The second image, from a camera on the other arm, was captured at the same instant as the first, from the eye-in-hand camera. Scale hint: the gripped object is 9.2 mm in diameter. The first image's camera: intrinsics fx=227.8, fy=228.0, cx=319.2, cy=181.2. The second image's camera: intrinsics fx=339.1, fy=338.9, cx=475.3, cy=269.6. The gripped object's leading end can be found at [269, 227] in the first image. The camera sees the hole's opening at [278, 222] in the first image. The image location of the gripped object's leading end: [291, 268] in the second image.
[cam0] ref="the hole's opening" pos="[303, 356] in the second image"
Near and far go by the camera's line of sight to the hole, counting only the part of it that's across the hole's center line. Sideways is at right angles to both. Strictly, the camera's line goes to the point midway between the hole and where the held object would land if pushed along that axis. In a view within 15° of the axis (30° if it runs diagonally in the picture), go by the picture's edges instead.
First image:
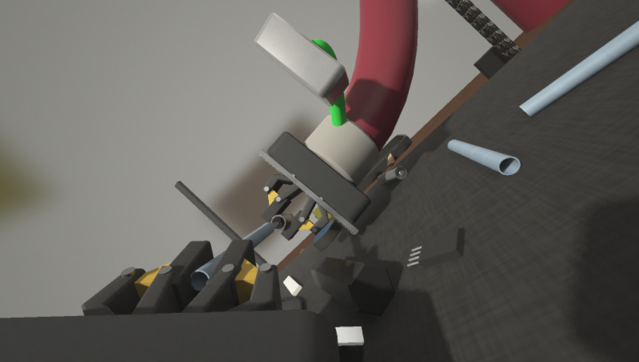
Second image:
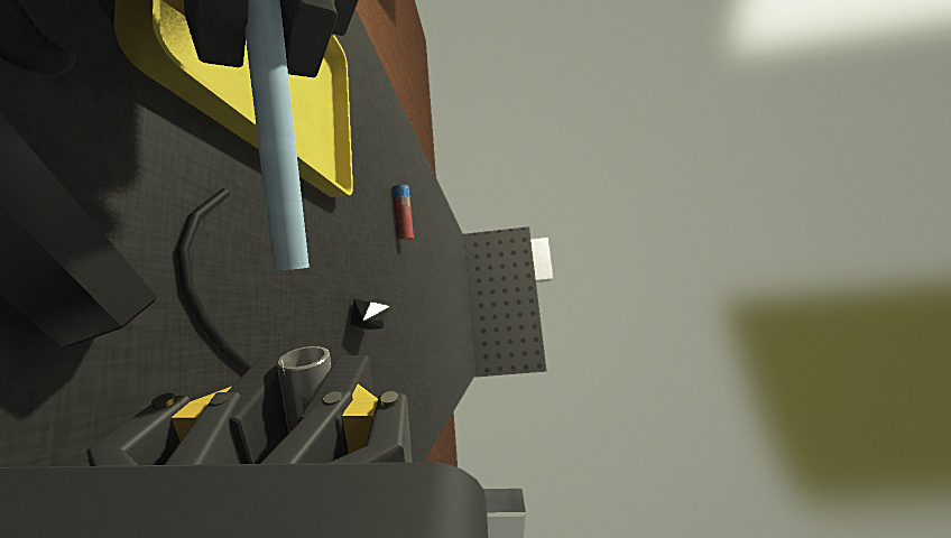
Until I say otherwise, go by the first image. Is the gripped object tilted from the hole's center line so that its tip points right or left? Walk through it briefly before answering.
Tip at [269, 227]
50 mm back along its center line: [240, 250]
If it were straight, that would be at [244, 237]
The difference has a component of 4.7 px left
At about 1.69 px/mm, that's 4.7 / 1.69 = 2.8 mm
Its tail end leans asin(2.8 / 50) = 3° that way, so its tip points right
Answer: right
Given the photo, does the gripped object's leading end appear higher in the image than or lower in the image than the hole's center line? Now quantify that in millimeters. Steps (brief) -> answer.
Tip at [269, 227], hole at [278, 222]
Gap along the axis ≈ 27.8 mm
Pushed straight in, it lands at [277, 224]
Its miss has a component of 1.6 px down in the image
Scale that way ≈ 1.1 px/mm
Offset = 1.6 / 1.1 = 1.5 mm
Answer: lower, 1.5 mm
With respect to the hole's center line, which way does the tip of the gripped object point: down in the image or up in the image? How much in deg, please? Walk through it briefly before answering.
Tip at [269, 227]
50 mm back along its center line: [240, 250]
If it were straight, that would be at [244, 237]
The difference has a component of 13.0 px down in the image
At about 1.77 px/mm, that's 13.0 / 1.77 = 7.3 mm
Its tail end leans asin(7.3 / 50) = 8° that way, so its tip points up in the image
Answer: up, 8°
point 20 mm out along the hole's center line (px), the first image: [272, 225]
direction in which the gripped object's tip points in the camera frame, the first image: [0.12, -0.06, 0.99]
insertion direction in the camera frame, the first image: [0.06, 0.09, 0.99]
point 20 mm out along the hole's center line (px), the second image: [294, 295]
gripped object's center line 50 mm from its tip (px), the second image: [271, 88]
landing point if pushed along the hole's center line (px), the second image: [304, 354]
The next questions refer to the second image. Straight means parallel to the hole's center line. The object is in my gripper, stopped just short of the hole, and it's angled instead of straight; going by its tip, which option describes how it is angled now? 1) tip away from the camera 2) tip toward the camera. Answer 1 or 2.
2
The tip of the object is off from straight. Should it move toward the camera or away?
away
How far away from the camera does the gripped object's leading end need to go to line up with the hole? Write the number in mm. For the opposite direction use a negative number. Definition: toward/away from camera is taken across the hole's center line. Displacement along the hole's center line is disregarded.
-1.5
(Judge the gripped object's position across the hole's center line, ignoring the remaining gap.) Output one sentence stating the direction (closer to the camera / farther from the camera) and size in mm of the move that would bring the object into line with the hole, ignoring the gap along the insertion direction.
Move it 1.5 mm closer to the camera.
